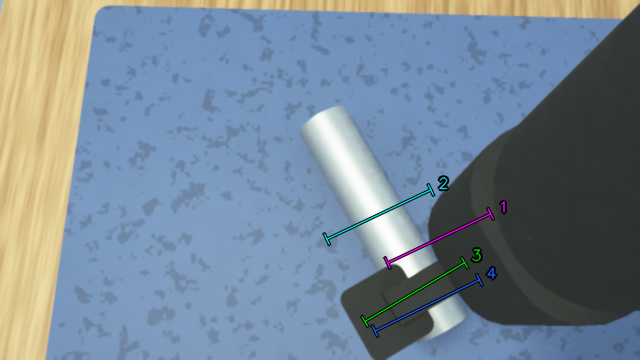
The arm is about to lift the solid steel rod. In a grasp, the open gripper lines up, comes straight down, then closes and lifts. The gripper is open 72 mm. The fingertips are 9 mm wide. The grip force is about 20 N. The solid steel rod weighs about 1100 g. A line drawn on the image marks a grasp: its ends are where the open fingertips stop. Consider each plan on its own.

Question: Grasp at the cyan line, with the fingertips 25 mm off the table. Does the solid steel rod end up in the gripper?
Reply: No.

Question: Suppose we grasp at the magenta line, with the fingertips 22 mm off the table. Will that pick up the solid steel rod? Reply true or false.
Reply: false
